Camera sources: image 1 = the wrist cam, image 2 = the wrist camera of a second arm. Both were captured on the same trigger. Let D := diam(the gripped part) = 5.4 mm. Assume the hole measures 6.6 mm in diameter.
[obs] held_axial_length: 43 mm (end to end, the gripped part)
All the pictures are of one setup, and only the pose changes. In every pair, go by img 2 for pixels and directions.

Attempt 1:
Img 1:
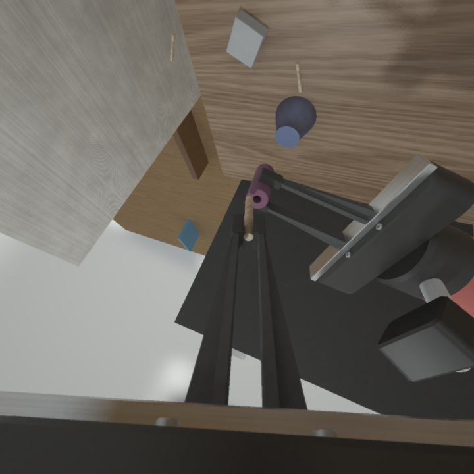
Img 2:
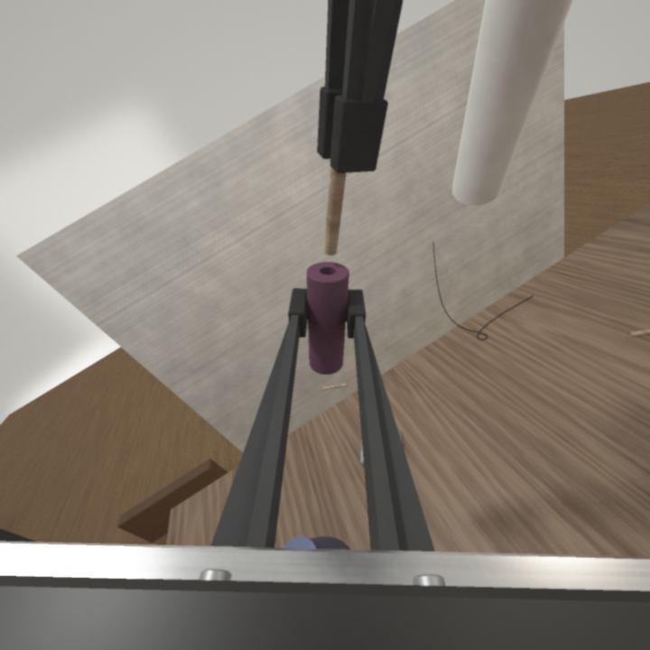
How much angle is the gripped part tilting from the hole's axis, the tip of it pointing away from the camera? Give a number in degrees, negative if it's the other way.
+9
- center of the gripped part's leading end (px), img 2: (330, 251)
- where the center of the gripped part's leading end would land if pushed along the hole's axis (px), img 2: (329, 264)

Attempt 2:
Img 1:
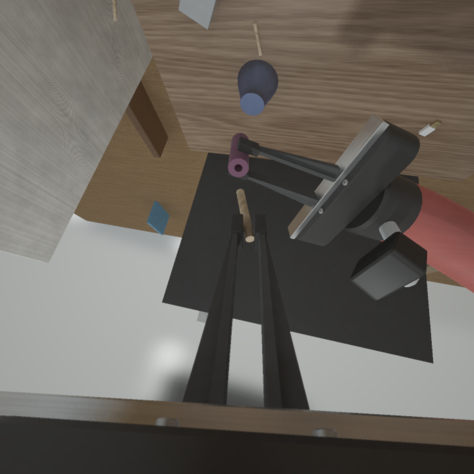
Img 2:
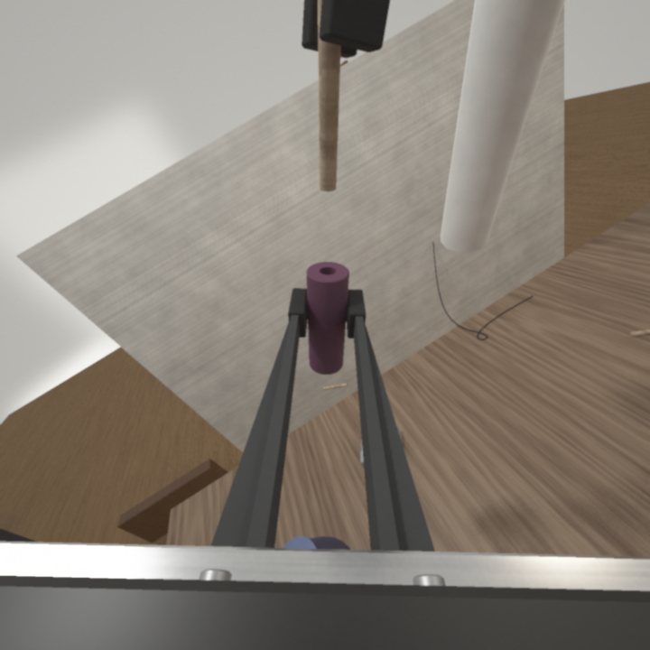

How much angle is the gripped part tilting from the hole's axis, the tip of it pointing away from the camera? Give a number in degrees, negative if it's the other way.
+10
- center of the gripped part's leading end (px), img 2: (327, 187)
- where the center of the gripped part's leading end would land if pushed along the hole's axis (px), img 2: (326, 274)

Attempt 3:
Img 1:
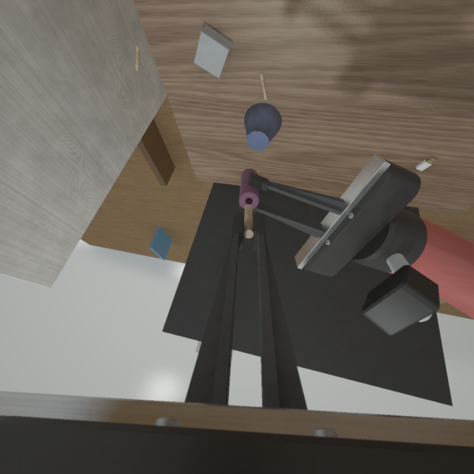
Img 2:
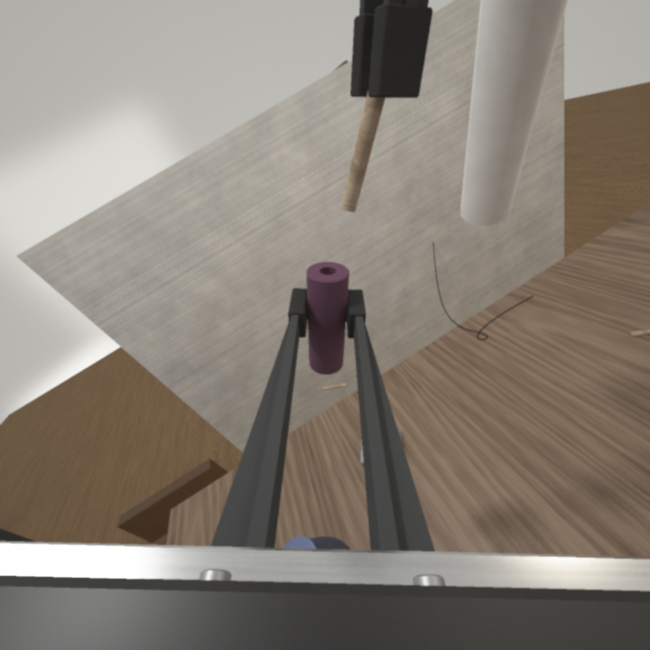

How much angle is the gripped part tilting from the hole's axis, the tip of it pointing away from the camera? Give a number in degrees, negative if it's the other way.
-4
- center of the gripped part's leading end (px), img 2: (348, 209)
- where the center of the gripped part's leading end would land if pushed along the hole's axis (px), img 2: (344, 267)
